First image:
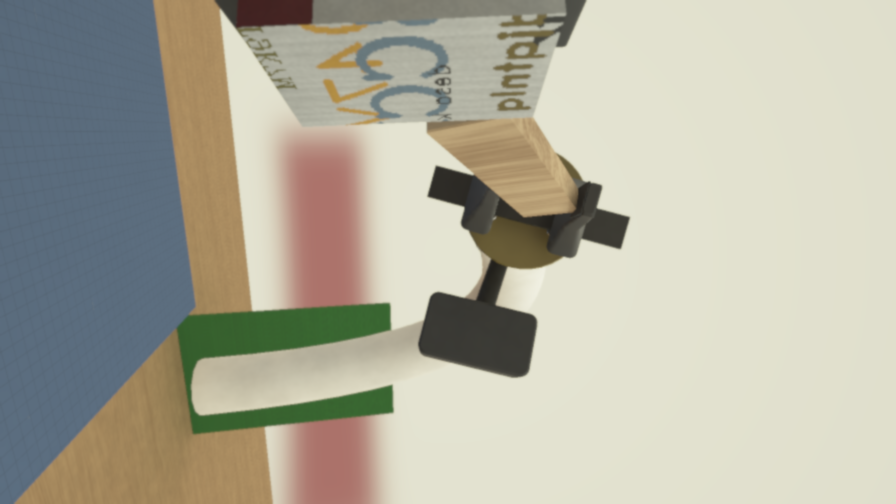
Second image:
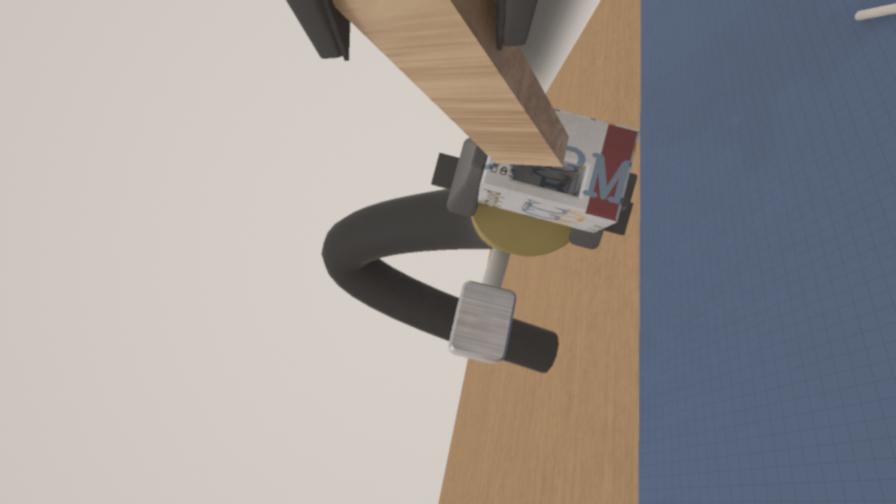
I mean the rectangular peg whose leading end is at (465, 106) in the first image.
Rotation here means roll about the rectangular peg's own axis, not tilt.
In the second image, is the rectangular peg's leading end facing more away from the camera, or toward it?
Away
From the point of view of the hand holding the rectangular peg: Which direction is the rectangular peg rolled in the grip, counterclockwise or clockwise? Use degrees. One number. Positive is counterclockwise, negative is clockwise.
-16.2
